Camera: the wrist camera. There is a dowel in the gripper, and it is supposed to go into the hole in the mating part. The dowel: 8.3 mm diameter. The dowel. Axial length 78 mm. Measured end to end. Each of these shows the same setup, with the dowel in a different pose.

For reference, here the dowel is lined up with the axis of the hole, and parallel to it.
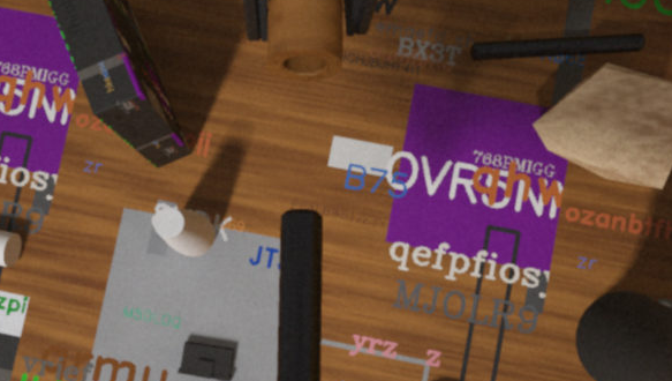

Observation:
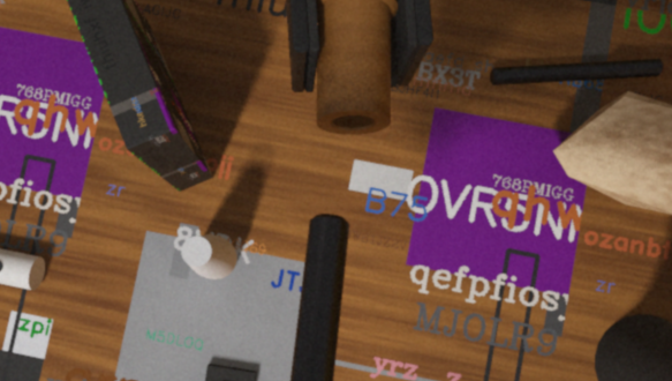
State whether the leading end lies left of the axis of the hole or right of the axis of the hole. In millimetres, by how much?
4.5 mm left

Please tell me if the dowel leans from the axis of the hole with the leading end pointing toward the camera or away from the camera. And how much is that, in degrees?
7° away
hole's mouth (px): (353, 123)

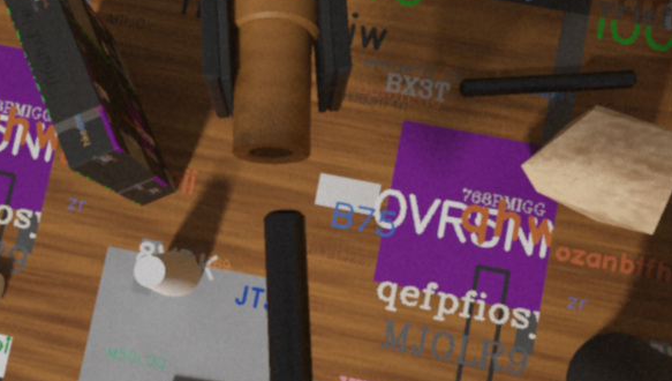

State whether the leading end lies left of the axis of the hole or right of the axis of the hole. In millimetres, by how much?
2.8 mm right

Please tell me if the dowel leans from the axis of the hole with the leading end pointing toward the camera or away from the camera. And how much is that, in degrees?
1° away
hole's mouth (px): (271, 154)

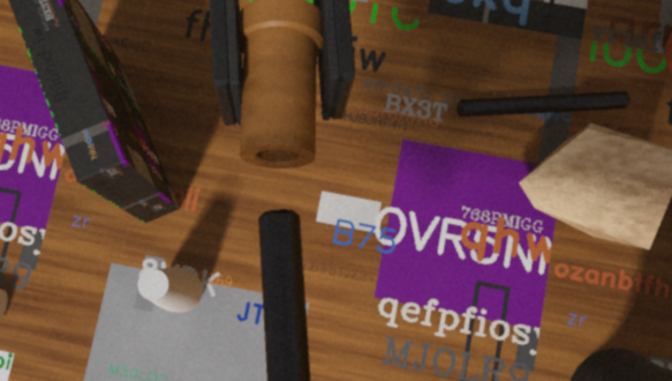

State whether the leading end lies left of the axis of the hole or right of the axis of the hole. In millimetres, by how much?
0.5 mm right

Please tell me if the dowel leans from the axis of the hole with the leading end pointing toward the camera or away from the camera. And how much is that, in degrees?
2° toward
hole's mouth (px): (277, 157)

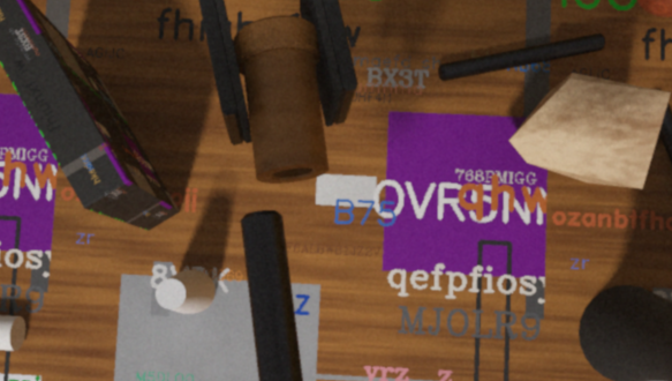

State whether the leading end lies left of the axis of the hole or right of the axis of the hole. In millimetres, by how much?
7.3 mm left

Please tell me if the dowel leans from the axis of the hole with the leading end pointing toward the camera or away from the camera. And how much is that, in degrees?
0°
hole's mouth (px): (292, 174)

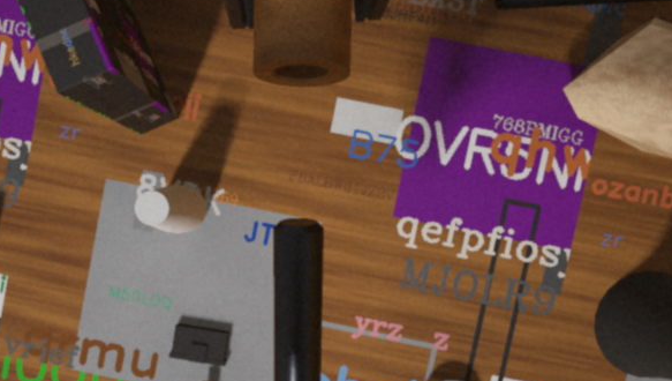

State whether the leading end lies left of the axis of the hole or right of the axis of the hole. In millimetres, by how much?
0.1 mm right

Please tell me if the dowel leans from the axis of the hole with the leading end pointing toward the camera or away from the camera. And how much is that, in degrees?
14° toward
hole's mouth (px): (301, 73)
